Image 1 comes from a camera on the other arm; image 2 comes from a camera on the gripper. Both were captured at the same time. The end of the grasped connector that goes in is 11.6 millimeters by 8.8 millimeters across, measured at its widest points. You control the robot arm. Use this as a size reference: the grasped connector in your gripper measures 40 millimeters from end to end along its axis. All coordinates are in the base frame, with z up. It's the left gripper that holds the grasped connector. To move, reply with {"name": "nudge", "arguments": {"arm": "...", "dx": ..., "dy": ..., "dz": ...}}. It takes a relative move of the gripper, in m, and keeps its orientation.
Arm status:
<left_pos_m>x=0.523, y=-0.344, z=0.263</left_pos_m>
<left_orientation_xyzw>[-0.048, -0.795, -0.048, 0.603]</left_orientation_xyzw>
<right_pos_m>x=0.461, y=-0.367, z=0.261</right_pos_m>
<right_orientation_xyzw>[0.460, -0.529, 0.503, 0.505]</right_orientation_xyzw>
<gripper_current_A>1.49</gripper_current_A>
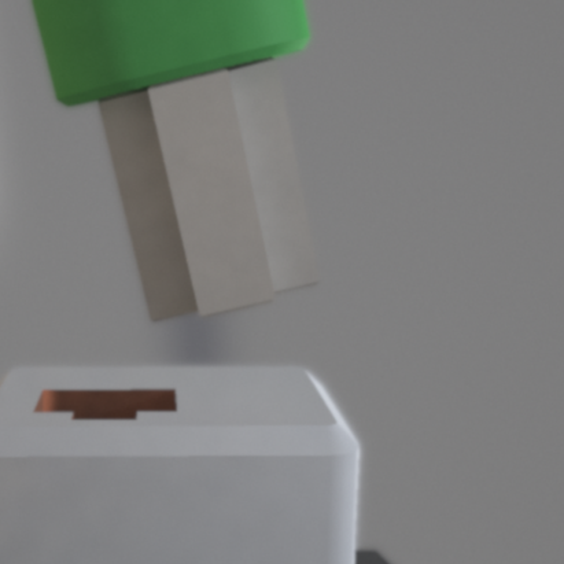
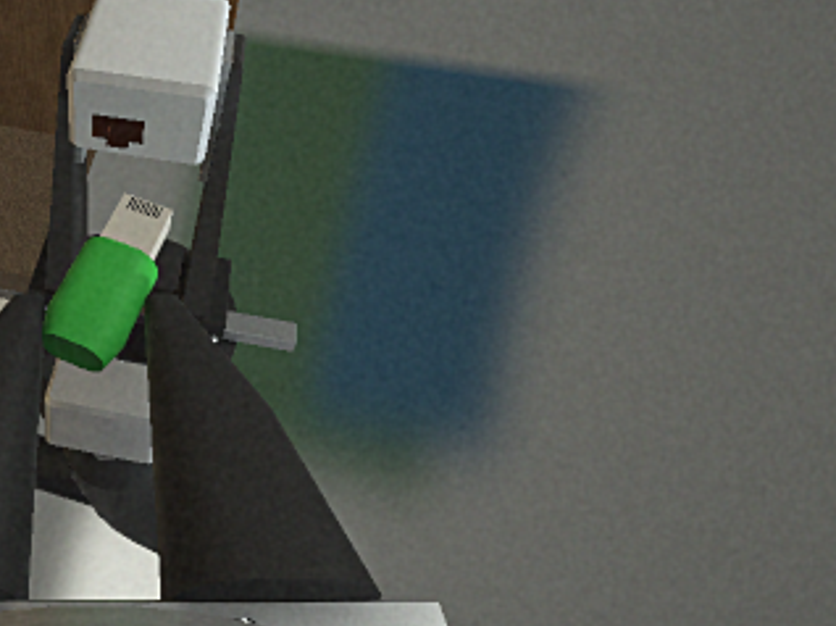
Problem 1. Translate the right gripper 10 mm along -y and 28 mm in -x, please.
{"name": "nudge", "arguments": {"arm": "right", "dx": -0.028, "dy": -0.010, "dz": 0.000}}
